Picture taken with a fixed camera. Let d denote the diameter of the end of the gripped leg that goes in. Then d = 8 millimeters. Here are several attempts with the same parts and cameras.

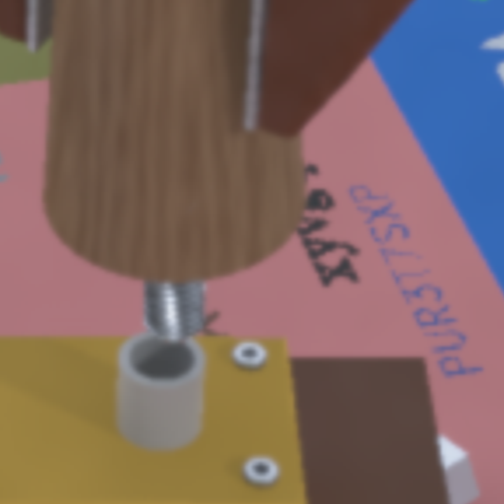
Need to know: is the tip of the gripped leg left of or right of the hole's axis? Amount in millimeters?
1 mm right
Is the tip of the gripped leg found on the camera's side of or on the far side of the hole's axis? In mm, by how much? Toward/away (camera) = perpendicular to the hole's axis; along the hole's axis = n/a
1 mm to the camera's side
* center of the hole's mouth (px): (161, 358)
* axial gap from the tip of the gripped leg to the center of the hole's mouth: 7 mm

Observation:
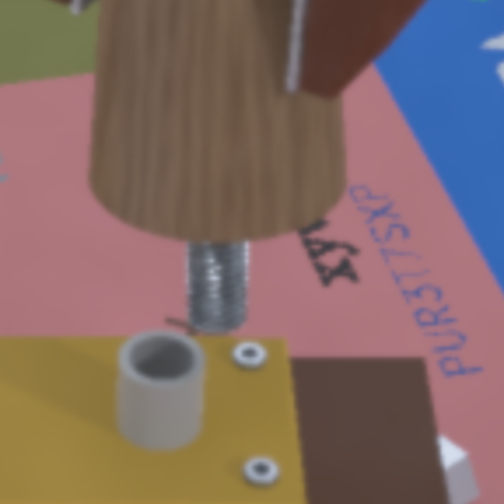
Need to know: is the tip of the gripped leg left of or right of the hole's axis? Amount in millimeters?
7 mm right
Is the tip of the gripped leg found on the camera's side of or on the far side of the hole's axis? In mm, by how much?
2 mm to the far side
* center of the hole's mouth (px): (161, 358)
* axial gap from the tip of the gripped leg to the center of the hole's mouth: 5 mm

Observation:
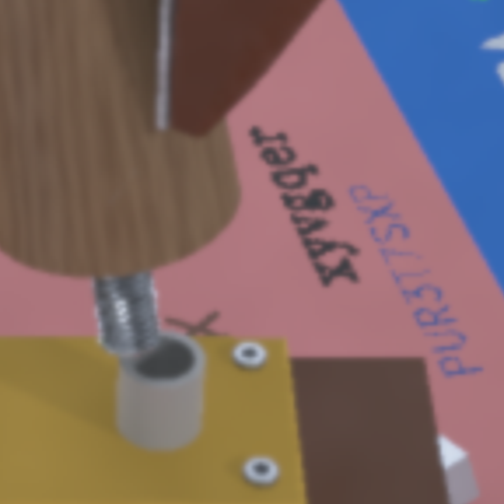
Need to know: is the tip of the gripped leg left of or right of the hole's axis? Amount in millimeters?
4 mm left
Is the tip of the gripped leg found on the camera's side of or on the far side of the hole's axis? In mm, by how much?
1 mm to the far side
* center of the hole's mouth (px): (161, 358)
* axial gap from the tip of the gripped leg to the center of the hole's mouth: 2 mm
